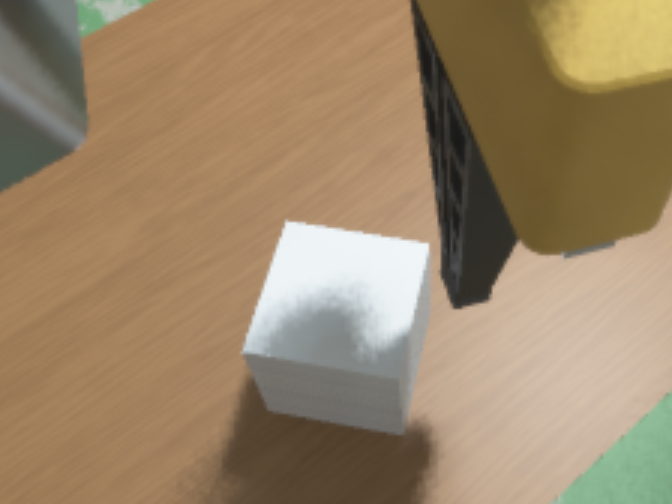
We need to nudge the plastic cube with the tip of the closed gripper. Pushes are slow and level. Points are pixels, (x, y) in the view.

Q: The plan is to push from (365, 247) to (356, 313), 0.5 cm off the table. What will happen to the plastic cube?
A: It slides along with almost no turn.
